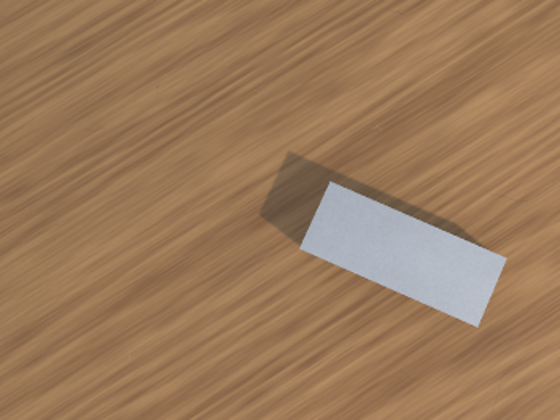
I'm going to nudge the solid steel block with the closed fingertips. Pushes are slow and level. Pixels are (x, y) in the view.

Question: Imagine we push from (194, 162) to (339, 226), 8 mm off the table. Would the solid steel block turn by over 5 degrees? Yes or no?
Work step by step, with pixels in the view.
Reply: In the view, it goes mostly right.
The center of mass is at (403, 254).
The push's line passes through the center of mass.
Pushing right, through the center of mass, slides it with almost no turn.
Answer: No
